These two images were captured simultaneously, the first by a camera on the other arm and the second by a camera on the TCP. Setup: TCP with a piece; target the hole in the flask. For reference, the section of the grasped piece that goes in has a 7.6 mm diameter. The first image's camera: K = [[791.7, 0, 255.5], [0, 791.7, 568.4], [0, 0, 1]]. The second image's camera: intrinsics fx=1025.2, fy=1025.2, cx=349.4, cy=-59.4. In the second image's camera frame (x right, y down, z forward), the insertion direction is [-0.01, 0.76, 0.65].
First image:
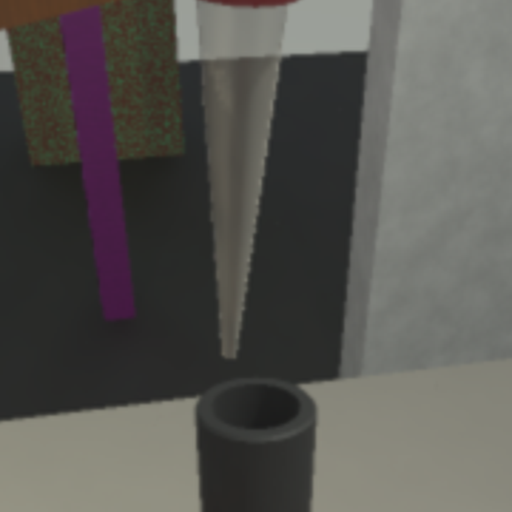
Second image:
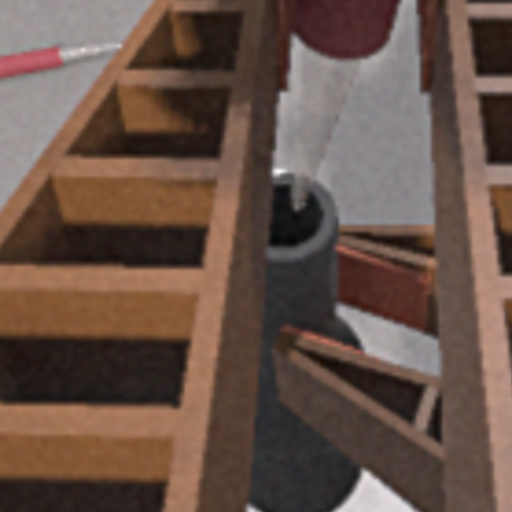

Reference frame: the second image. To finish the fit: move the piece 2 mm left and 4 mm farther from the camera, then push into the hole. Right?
Not yet. Tilt the piece's back end 9° left, pivoting on its tip. Then make that move, and push it straight in.
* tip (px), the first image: (229, 355)
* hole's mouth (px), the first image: (255, 405)
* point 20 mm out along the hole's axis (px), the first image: (255, 242)
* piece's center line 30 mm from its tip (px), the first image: (240, 57)
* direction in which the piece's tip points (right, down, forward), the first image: [-0.06, 0.64, 0.77]
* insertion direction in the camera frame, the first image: [0.00, 0.75, 0.66]
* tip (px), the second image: (297, 204)
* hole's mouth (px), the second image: (285, 215)
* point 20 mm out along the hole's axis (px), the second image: (280, 127)
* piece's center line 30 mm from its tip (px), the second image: (332, 56)
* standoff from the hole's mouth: 9 mm
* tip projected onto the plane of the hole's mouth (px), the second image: (299, 240)
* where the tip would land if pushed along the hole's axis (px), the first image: (230, 420)
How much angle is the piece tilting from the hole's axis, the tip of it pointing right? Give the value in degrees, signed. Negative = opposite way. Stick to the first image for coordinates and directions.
-3
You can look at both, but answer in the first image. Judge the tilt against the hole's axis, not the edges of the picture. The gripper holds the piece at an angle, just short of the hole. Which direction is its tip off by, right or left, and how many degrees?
Left, 3 degrees
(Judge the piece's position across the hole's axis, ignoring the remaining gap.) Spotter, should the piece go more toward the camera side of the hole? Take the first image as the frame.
No
